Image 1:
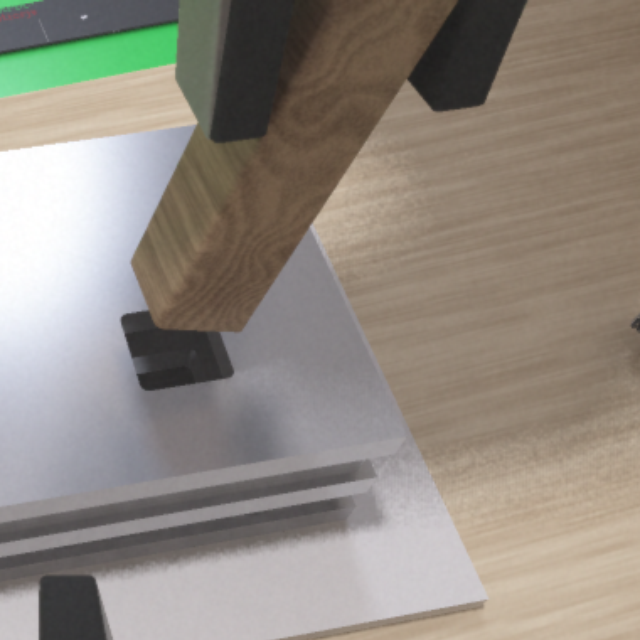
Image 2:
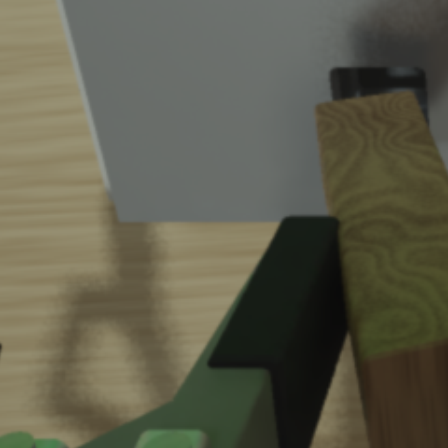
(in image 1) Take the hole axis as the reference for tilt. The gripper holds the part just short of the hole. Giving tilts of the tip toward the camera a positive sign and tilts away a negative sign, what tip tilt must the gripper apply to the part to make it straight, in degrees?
-13.7°
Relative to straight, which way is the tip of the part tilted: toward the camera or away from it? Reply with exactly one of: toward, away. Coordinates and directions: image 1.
toward
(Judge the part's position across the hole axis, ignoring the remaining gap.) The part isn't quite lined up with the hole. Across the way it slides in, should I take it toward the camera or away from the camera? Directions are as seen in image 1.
toward
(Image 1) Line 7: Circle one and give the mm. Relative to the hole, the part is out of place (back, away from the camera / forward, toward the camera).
Back, away from the camera, 1.4 mm
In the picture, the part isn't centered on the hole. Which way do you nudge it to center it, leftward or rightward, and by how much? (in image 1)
Rightward, 0.6 mm
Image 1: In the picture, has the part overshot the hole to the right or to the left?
It has overshot to the left.
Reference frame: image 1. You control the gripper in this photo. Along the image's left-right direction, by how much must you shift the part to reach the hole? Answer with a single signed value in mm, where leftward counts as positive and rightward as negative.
-0.6 mm
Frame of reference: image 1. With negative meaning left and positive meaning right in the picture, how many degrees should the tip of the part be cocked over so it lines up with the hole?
12.6°
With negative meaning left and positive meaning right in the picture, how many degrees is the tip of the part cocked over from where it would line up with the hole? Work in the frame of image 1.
-12.6°
